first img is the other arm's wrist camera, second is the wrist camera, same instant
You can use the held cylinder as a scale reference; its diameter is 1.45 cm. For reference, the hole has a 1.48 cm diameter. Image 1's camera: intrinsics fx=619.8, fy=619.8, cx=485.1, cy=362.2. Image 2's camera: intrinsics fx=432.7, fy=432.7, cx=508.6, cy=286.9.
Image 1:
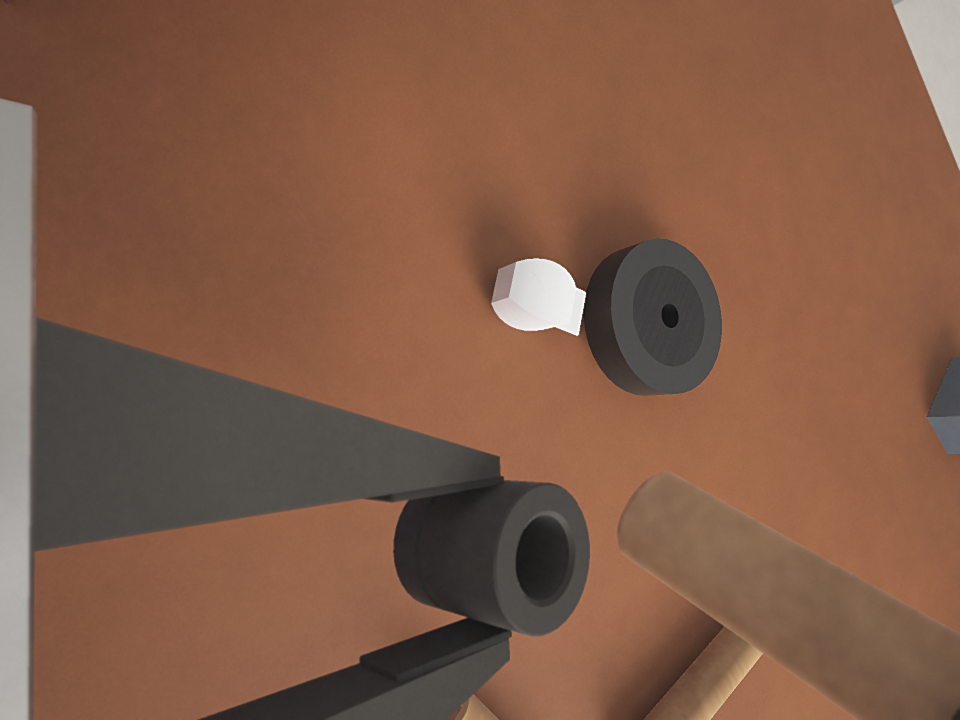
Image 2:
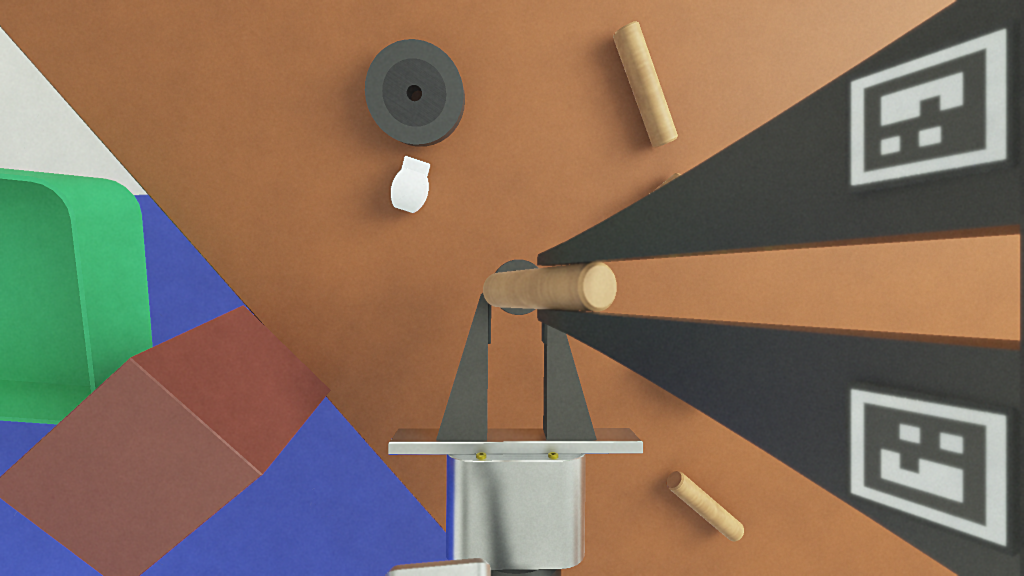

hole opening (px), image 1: x=546, y=558
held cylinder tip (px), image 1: x=642, y=510
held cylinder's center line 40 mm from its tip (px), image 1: x=940, y=697
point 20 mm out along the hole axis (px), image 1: x=645, y=575
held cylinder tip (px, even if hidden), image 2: x=497, y=290
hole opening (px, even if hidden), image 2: x=518, y=287
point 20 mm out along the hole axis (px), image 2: x=521, y=286
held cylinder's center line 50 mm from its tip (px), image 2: x=567, y=287
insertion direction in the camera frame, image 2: [-0.03, 0.01, 1.00]
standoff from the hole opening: 21.1 mm
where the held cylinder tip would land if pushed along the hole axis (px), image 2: x=497, y=290
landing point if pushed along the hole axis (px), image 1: x=538, y=500
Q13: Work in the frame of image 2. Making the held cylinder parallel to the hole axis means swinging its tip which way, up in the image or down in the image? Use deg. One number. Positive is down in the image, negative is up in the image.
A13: -1
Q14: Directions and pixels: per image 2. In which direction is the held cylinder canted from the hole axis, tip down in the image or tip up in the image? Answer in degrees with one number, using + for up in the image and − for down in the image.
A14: -1
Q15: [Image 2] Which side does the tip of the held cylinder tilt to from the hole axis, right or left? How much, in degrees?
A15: left, 26°
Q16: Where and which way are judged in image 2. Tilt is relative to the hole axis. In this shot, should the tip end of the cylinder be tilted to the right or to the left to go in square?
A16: It should be tilted to the right.
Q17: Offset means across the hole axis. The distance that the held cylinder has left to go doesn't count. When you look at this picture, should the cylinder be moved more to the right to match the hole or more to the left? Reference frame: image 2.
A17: right
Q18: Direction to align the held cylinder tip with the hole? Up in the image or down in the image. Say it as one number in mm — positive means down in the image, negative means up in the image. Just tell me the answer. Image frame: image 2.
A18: -1.4
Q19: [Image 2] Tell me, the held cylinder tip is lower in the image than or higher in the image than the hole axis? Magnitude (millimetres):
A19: lower, 1.4 mm
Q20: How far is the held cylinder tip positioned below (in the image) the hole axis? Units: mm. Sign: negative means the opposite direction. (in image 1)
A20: -9.6
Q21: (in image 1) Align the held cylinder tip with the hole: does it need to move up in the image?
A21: no
